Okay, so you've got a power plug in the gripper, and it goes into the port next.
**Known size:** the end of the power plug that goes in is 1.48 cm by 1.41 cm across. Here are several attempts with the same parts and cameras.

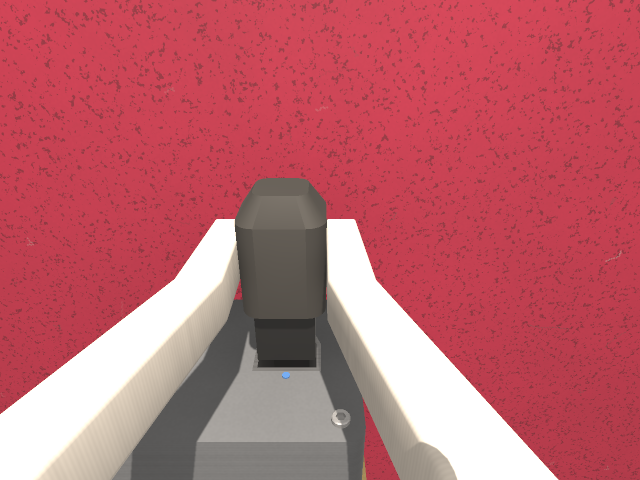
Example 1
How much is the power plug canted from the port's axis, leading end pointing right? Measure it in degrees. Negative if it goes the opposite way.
0
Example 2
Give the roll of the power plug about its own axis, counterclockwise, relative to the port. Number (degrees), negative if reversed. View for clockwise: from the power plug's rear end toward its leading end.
0
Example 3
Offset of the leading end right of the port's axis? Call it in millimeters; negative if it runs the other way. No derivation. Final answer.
0
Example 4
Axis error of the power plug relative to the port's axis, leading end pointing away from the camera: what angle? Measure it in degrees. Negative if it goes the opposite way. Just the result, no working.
0
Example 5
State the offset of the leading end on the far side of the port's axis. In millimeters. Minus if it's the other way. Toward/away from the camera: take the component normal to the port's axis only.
0
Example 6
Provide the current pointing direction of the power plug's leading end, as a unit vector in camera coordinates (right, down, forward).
[0.00, 0.89, 0.46]

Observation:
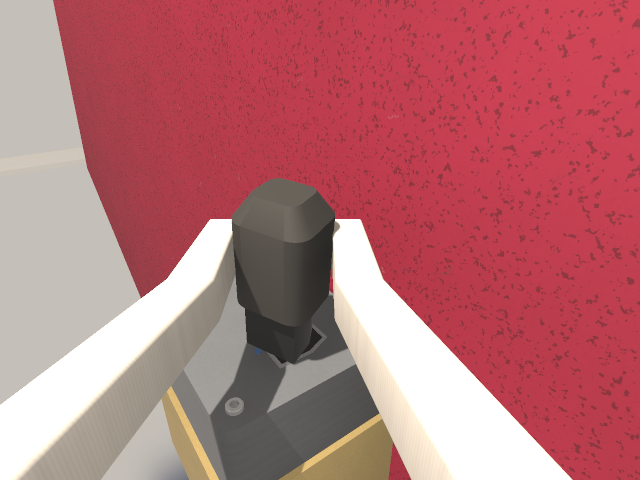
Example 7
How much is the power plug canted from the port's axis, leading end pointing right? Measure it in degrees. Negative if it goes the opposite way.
-2
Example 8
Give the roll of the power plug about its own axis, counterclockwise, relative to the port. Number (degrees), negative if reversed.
+27
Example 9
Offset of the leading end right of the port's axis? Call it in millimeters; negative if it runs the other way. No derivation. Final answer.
-2
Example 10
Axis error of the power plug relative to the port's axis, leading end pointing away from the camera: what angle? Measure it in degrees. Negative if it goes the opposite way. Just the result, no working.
+5
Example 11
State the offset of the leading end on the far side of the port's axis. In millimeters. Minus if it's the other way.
-1
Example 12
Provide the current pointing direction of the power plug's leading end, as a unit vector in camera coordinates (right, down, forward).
[-0.05, 0.84, 0.54]

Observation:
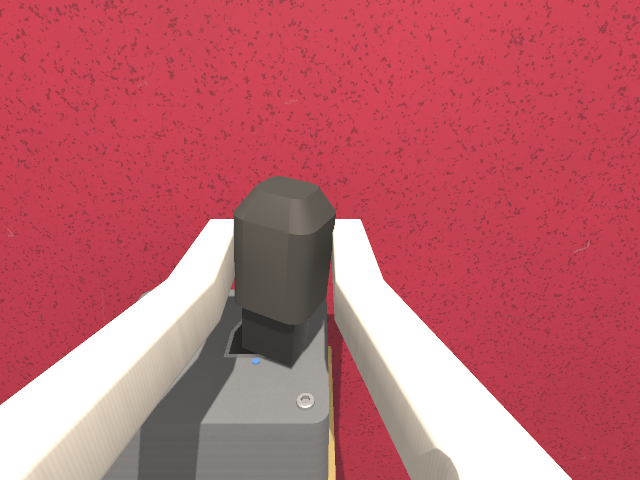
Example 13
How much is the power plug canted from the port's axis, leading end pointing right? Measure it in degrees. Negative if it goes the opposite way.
-5
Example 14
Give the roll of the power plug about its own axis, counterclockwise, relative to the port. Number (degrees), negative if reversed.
-24
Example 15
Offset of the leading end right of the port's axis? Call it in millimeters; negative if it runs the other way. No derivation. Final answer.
+5
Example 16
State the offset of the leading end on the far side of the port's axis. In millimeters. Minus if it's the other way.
-5
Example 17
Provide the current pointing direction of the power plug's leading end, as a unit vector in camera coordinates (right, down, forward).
[-0.09, 0.88, 0.46]

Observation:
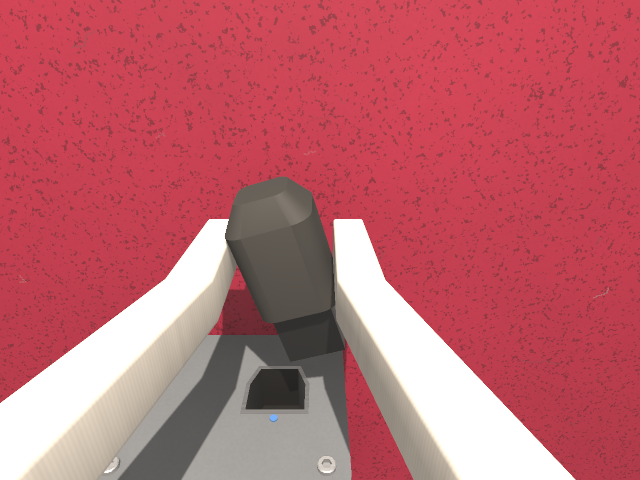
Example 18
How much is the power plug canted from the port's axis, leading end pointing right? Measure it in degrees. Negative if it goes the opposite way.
+16
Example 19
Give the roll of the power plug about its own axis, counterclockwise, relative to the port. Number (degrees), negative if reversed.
0
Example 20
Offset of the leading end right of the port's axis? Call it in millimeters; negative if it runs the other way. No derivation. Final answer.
+12
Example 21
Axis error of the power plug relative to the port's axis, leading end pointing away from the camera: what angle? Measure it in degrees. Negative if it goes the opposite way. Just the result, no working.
+1
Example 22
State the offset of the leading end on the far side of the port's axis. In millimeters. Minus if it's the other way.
+4
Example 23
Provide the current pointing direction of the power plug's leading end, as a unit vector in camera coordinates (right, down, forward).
[0.28, 0.84, 0.46]

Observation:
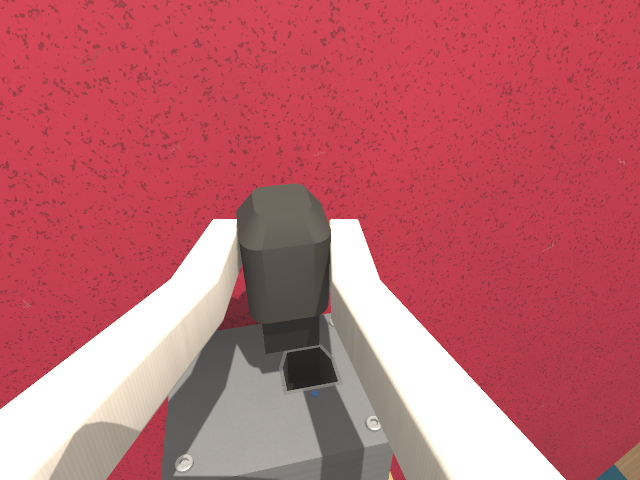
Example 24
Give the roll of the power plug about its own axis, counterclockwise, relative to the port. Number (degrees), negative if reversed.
-1
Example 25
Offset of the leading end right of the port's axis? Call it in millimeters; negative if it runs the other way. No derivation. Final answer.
-5
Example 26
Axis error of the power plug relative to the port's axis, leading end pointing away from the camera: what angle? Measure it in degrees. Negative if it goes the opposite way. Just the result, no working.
+8
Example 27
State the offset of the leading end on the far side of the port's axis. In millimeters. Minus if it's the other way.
-1
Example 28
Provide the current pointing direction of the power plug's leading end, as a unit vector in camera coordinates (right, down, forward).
[-0.01, 0.77, 0.63]

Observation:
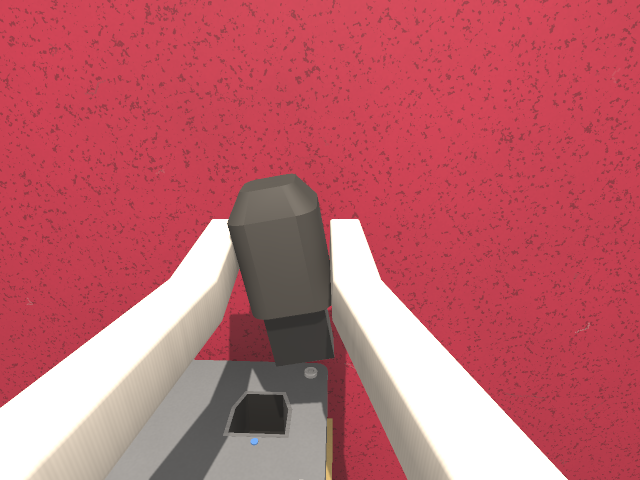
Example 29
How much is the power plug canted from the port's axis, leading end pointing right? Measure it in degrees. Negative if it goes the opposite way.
+10
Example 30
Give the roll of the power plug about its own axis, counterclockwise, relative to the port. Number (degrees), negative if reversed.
+2
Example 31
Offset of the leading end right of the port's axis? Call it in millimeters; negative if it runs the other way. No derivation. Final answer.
+13
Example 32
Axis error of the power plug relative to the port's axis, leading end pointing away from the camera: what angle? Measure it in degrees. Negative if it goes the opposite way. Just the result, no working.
-2
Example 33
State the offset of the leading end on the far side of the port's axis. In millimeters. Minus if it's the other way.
-2
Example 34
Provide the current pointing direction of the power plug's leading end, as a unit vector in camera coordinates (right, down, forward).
[0.18, 0.91, 0.36]

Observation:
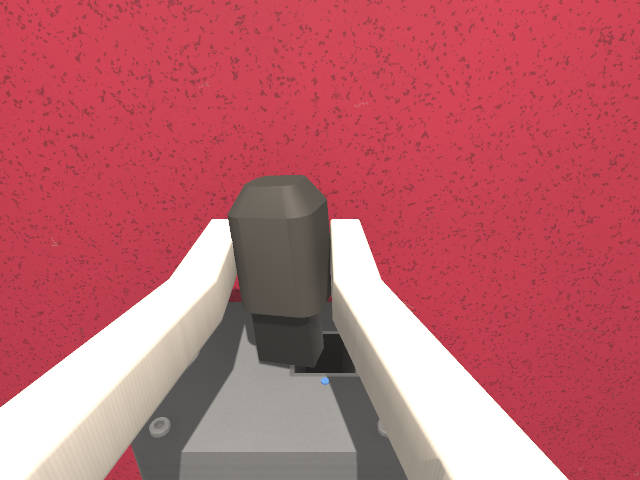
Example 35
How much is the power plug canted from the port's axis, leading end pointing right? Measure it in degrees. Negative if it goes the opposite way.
+4
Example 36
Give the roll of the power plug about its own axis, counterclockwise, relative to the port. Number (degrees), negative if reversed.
-17
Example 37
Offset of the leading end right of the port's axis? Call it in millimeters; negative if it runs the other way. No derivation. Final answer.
-8
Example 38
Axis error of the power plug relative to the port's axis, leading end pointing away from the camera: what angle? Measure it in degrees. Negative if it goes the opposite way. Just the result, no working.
-8
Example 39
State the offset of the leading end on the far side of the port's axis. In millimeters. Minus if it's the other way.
0
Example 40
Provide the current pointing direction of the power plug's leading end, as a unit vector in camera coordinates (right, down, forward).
[0.08, 0.94, 0.34]
